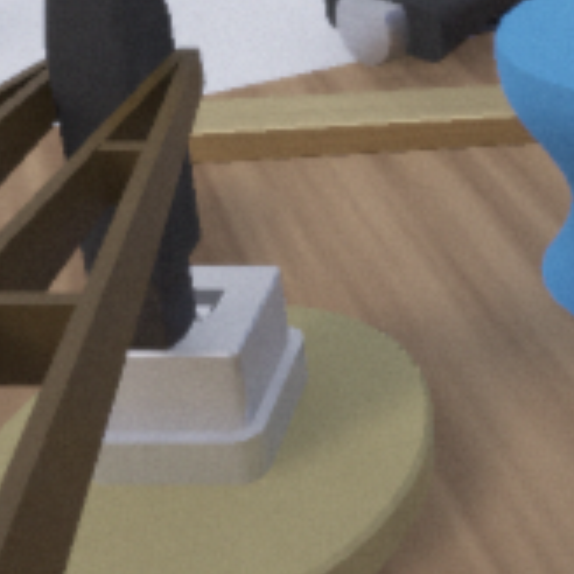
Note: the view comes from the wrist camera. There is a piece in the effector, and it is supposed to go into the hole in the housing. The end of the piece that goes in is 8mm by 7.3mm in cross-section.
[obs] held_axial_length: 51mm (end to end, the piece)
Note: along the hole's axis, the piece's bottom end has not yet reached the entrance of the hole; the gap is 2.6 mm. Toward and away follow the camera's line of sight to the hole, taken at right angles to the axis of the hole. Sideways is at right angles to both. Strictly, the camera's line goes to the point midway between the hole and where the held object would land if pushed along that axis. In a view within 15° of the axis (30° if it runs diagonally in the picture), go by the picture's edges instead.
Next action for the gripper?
Shift the piece 4.1 mm right and 8.7 mm away from the camera. Then push it straight in.
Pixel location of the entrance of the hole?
(186, 306)
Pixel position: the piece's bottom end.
(158, 334)
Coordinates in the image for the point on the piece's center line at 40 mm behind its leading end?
(115, 64)
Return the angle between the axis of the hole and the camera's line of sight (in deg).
56°
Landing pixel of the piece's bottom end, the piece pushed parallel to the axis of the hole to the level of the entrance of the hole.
(161, 350)
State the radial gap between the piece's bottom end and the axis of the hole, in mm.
9.6 mm
